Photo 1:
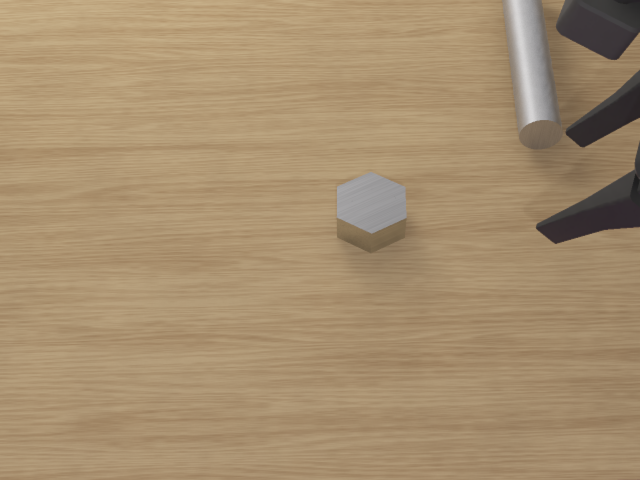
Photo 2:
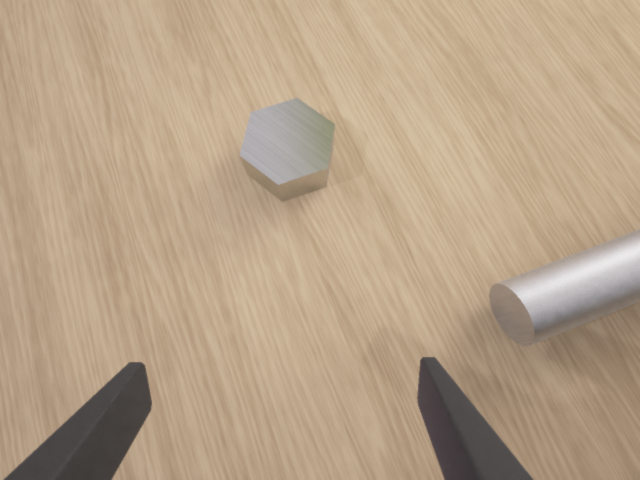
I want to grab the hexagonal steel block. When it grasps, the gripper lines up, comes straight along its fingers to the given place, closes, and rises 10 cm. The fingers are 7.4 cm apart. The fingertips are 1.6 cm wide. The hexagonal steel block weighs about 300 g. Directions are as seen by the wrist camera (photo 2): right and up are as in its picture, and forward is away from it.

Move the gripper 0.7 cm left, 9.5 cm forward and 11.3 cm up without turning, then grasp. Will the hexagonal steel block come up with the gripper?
No
